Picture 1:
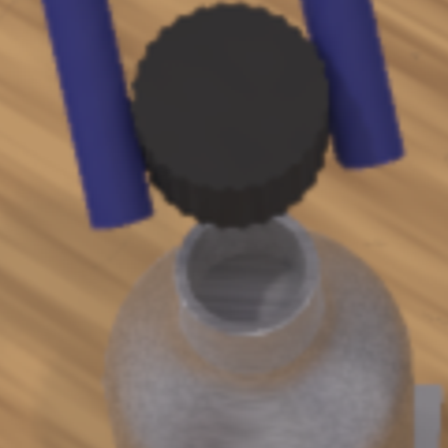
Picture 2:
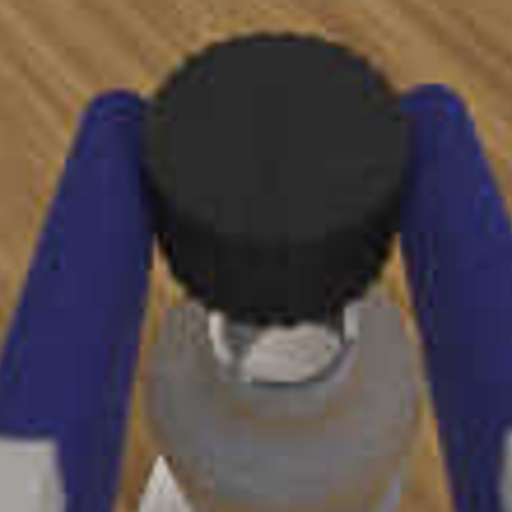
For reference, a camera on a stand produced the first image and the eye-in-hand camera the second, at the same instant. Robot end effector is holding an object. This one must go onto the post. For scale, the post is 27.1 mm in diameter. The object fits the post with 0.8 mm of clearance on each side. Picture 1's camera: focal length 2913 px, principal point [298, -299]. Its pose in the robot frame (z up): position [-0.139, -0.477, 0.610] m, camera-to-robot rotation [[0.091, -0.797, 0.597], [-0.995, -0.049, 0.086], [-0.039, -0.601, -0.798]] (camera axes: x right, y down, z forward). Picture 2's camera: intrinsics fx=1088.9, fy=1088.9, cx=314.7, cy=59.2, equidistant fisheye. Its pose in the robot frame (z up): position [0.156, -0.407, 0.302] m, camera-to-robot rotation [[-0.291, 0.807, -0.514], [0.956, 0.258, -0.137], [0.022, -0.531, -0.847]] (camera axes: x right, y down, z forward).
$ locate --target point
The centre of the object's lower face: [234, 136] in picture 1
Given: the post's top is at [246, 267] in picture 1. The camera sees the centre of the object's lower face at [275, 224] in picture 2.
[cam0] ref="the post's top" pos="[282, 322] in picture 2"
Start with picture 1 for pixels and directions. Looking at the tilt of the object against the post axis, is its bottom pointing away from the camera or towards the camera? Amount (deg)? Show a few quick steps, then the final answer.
If it were straight, the object would be seen about 29° from end-on
It's seen about 19° from end-on
Its rear end leans 29 - 19 = 10° towards the camera, so its bottom points away from the camera
Answer: 10° away
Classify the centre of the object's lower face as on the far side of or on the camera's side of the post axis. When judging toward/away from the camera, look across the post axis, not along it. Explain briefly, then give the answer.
Picture 1: bottom at [234, 136], post at [246, 267]
Picture 2: bottom at [275, 224], post at [282, 322]
Let g be the gap along the axis, d the offset away from picture 1's camera, and s the offset to the right in picture 1
s ≈ 0.6 mm
In picture 1 it looks 22.3 mm out along the axis: 0.44 g + 0.9 d = 22.3
In picture 2 it looks 13.4 mm out along the axis: 0.31 g - 0.94 d + 0.11 s = 13.4
Solving: g = 47.6 mm, d = 1.5 mm
Answer: far side
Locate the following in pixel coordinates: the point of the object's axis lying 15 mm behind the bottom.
[231, 107]
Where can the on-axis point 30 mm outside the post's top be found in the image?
[237, 191]
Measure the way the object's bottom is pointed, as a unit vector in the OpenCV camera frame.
[0.01, 0.46, 0.89]
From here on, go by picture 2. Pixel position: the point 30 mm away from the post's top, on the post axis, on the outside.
[281, 260]
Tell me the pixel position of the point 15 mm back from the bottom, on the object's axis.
[276, 159]
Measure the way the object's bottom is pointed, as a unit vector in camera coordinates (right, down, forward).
[-0.03, 0.67, 0.74]
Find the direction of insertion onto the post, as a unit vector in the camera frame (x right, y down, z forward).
[-0.02, 0.53, 0.85]
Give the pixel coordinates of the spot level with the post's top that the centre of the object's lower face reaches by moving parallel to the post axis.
[278, 329]
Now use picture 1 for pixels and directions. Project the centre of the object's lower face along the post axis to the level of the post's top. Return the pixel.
[248, 259]
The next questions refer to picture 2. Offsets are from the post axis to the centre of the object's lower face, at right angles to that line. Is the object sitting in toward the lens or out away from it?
in
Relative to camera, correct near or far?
Far
